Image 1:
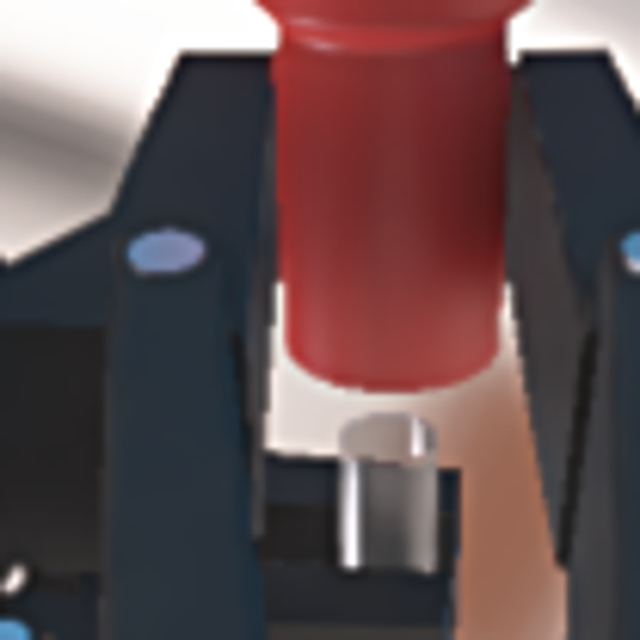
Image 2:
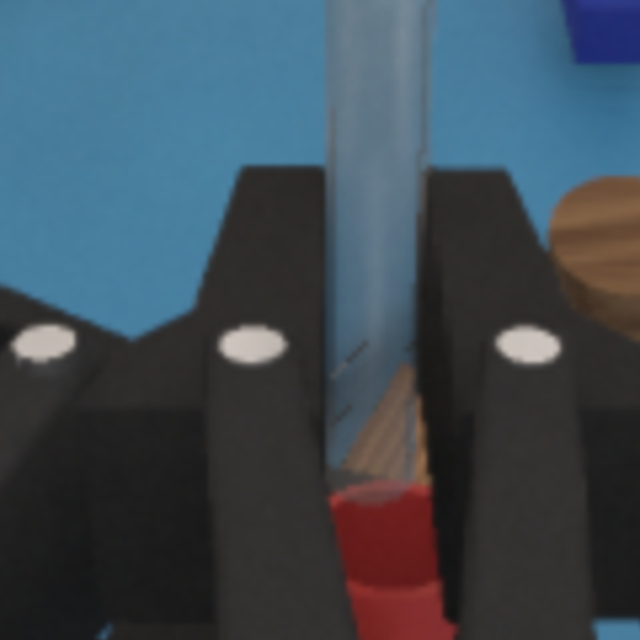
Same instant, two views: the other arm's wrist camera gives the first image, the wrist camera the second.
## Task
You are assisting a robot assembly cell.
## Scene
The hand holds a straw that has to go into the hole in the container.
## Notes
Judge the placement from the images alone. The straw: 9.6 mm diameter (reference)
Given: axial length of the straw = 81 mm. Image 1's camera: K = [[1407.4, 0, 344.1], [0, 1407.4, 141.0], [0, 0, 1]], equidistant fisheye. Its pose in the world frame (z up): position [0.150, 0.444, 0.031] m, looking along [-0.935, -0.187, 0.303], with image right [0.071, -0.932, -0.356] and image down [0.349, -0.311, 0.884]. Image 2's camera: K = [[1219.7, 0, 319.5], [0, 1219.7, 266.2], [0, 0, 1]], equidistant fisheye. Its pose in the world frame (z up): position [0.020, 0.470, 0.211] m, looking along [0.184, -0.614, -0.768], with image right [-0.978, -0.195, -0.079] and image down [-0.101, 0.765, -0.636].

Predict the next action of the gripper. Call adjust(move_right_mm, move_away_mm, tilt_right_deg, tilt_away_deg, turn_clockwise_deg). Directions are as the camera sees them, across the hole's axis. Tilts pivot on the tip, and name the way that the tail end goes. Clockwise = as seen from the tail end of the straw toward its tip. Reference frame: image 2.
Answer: adjust(2.9, 0.4, 0, 0, 0)
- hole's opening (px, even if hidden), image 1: [392, 338]
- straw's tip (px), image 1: [387, 437]
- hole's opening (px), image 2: [392, 537]
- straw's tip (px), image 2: [369, 475]
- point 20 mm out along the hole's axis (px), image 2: [399, 393]
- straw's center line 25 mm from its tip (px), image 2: [374, 274]
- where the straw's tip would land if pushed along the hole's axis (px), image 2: [367, 538]
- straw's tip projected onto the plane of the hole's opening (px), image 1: [387, 353]
